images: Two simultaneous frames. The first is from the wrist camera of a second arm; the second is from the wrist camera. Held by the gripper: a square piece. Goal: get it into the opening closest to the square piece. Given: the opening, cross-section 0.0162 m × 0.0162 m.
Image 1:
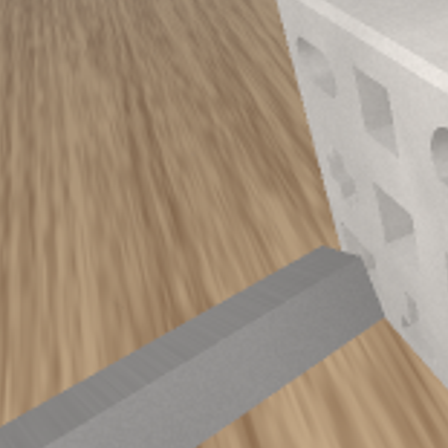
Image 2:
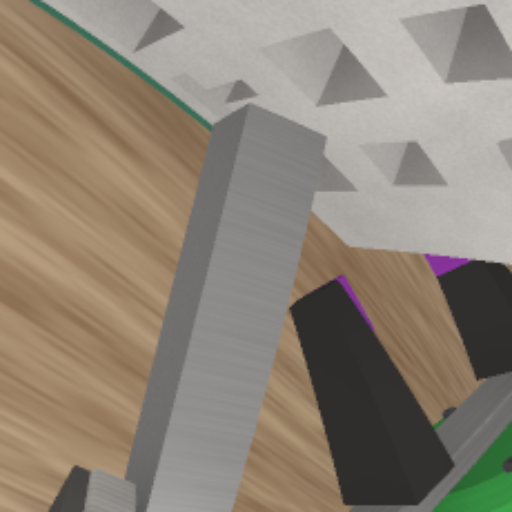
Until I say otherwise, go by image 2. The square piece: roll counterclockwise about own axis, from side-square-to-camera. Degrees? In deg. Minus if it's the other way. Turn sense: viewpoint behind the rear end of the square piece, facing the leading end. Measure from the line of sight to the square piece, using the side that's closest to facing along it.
-24
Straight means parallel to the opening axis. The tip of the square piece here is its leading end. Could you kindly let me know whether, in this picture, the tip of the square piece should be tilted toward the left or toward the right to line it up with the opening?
The tip should be tilted toward the right.
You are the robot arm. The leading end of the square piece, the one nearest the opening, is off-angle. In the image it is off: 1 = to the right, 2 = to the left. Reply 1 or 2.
2
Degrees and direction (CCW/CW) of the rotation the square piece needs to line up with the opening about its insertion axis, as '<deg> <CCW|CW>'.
15 CW
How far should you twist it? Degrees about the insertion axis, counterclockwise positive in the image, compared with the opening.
-15
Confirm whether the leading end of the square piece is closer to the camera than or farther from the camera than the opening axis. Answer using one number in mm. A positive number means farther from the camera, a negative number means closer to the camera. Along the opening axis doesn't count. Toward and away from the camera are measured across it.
6.0
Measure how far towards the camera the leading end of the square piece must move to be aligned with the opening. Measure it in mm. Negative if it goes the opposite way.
6.0
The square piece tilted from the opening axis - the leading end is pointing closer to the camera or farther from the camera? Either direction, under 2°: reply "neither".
Closer
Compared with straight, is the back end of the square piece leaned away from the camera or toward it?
Away from the camera
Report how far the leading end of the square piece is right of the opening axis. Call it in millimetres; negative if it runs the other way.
-4.0
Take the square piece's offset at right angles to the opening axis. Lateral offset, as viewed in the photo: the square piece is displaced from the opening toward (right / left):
Left
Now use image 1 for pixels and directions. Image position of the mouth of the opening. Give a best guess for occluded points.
(398, 231)
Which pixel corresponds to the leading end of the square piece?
(353, 280)
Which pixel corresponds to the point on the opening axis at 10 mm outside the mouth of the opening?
(353, 249)
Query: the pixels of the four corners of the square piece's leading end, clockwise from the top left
(322, 245), (361, 256), (385, 316), (346, 302)
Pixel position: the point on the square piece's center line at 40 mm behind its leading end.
(164, 398)
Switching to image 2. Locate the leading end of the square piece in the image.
(268, 129)
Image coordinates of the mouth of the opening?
(322, 70)
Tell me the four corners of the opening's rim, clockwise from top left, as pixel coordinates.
(257, 48), (329, 27), (388, 96), (316, 106)
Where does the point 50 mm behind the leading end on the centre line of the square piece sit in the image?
(195, 421)
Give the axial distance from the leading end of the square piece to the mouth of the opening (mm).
11.6 mm
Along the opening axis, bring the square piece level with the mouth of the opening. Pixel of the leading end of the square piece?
(292, 78)
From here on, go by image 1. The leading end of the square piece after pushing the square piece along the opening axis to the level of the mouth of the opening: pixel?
(403, 259)
